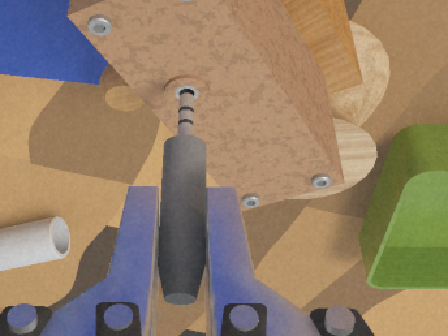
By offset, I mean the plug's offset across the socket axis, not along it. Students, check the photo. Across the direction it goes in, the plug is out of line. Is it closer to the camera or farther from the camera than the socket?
Closer
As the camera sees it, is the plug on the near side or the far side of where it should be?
the near side
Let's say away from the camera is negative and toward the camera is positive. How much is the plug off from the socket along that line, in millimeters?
+8.2 mm
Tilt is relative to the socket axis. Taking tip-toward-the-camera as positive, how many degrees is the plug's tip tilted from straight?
5 degrees
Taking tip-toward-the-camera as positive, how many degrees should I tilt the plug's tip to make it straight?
-5 degrees
